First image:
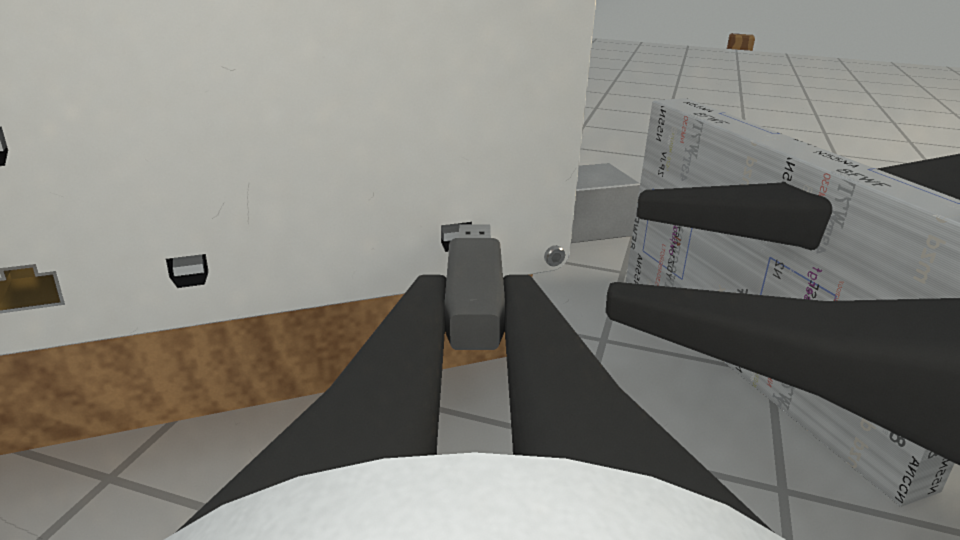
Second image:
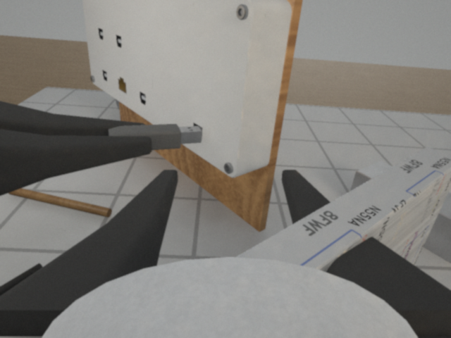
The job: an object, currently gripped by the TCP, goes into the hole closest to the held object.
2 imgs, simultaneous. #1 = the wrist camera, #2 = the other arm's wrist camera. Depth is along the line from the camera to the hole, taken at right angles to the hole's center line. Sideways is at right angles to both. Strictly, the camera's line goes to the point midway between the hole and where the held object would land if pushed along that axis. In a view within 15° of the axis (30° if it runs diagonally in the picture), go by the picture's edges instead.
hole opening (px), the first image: (456, 237)
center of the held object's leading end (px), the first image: (474, 236)
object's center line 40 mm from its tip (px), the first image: (474, 313)
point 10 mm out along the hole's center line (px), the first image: (469, 253)
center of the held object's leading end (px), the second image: (200, 134)
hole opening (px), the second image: (197, 131)
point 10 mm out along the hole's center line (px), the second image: (182, 135)
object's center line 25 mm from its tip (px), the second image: (154, 137)
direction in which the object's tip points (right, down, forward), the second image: [0.94, -0.08, 0.33]
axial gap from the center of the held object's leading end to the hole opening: 1.6 mm
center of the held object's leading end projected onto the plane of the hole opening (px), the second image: (202, 134)
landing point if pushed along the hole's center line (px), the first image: (472, 234)

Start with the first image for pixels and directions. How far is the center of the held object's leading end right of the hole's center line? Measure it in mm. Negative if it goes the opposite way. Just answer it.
+3.7

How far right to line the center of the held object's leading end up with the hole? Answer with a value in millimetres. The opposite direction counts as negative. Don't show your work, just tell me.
-3.7

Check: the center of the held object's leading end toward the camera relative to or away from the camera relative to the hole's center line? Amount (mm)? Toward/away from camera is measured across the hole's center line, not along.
away, 2.7 mm

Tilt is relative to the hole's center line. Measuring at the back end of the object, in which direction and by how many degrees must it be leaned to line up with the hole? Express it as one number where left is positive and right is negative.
-16°

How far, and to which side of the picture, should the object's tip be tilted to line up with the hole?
16° to the left

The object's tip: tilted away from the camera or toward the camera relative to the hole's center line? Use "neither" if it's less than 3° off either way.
away

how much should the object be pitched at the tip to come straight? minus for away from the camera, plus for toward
+14°

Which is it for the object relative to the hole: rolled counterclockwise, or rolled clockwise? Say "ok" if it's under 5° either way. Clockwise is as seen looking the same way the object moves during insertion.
ok
